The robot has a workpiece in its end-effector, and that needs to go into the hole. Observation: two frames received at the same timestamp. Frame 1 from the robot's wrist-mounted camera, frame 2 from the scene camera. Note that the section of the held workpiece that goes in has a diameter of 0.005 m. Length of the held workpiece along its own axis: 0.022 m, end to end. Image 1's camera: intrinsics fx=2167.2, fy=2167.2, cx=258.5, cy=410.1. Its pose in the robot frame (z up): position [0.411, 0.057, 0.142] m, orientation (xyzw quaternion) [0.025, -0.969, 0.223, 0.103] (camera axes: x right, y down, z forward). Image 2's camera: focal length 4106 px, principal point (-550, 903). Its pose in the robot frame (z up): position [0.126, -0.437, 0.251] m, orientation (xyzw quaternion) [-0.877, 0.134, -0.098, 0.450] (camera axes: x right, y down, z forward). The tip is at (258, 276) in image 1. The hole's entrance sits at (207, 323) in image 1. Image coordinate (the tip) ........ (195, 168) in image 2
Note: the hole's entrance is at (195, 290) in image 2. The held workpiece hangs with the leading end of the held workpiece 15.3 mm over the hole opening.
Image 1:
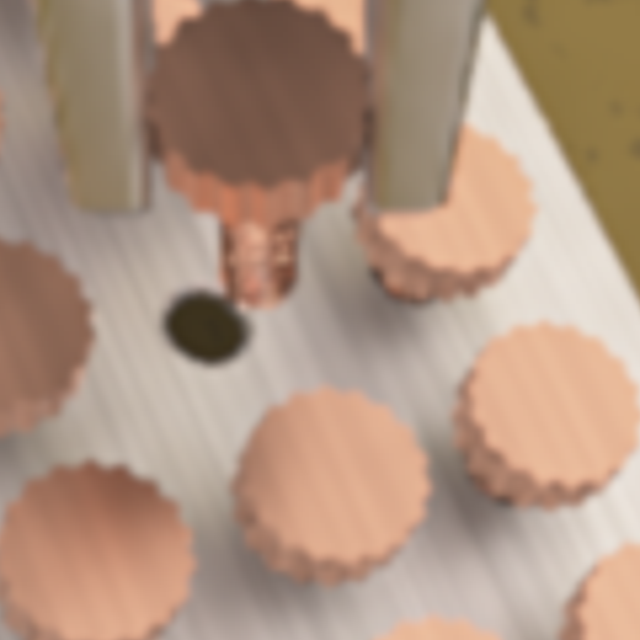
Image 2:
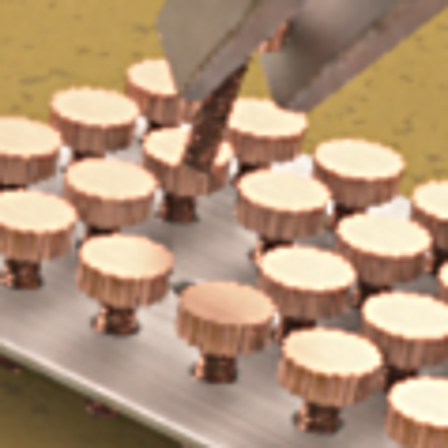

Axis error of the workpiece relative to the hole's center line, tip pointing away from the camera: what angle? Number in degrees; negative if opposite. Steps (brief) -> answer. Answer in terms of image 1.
Tip at (258, 276)
20 mm back along its center line: (258, 110)
If it were straight, that would be at (337, 95)
The difference has a component of 38.6 px towards the camera
At about 15.3 px/mm, that's 38.6 / 15.3 = 2.5 mm
Its tail end leans asin(2.5 / 20) = 7° that way, so its tip points away from the camera
Answer: +7
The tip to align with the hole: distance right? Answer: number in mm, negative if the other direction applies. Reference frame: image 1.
-1.9
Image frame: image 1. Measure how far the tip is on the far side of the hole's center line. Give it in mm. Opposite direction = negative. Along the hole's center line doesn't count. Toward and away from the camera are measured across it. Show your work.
Image 1: tip at (258, 276), hole at (207, 323)
Image 2: tip at (195, 168), hole at (195, 290)
Let g be the gap along the axis, d the offset away from image 1's camera, and s the offset to the right in image 1
s ≈ 1.9 mm
In image 1 it looks 3.9 mm out along the axis: 0.5 g + 0.87 d - 0.01 s = 3.9
In image 2 it looks 15.4 mm out along the axis: 0.9 g - 0.42 d - 0.09 s = 15.4
Solving: g = 15.3 mm, d = -4.3 mm
Answer: -4.3
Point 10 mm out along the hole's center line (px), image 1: (236, 252)
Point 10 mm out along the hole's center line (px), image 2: (207, 220)
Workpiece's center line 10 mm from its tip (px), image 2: (219, 94)
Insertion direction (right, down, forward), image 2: [-0.05, 0.82, 0.58]
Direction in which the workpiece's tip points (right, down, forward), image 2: [-0.23, 0.86, 0.45]
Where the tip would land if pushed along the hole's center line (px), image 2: (176, 274)
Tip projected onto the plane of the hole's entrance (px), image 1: (211, 384)
